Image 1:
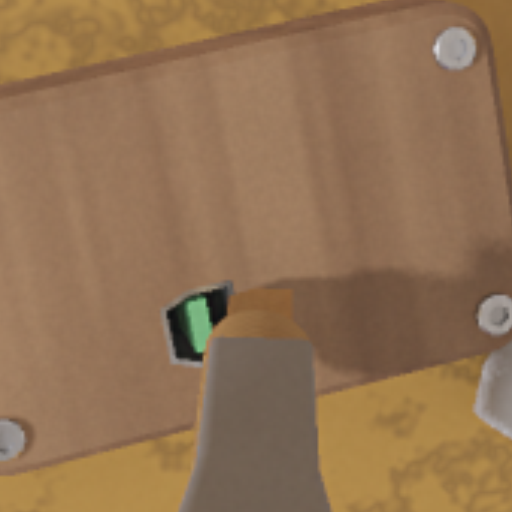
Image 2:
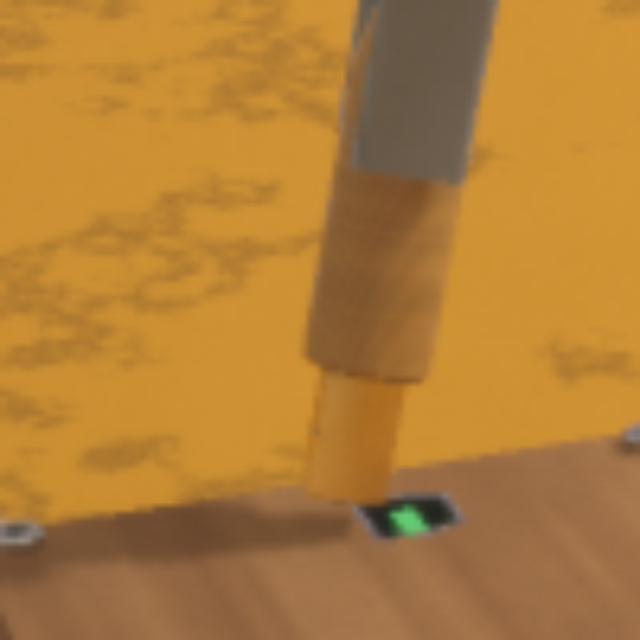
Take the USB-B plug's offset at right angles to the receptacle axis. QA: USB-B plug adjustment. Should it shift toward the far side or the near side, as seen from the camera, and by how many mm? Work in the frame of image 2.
Far side, 2.0 mm
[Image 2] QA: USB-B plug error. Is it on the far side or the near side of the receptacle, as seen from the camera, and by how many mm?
Near side, 2.0 mm
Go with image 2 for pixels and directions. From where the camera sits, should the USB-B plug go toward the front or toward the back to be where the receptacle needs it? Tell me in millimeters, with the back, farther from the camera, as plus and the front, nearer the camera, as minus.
+2.0 mm
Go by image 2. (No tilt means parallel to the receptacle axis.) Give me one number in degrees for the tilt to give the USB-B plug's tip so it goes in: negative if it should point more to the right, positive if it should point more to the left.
-13.3°
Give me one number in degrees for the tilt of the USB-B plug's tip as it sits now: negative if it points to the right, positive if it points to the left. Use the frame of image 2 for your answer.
+13.3°
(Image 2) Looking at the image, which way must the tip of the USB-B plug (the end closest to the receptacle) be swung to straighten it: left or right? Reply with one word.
right
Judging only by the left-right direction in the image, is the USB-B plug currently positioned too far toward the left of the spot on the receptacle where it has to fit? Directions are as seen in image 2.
Yes
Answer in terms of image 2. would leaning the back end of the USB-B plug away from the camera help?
no
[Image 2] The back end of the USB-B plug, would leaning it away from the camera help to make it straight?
No
